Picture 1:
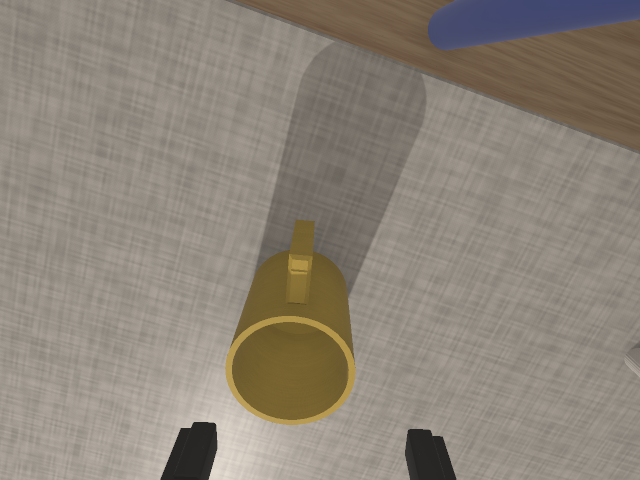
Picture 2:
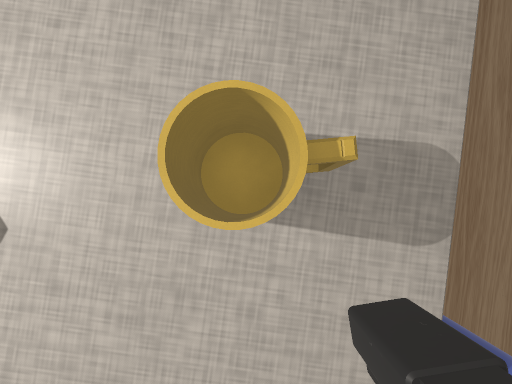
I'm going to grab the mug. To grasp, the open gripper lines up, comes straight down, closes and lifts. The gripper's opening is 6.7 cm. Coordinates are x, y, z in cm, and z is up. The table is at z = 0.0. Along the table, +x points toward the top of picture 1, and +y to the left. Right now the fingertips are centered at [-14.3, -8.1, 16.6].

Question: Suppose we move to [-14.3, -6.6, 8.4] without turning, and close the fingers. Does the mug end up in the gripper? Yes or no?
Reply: No
